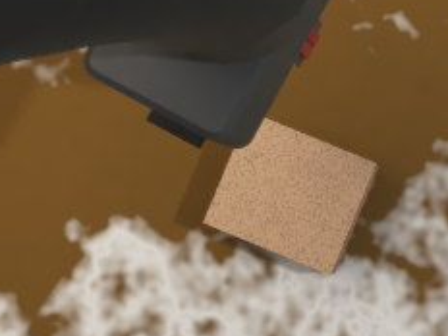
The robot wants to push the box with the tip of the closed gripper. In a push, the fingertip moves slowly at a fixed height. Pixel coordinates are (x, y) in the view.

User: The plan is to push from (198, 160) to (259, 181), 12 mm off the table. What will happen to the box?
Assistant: It slides along with almost no turn.
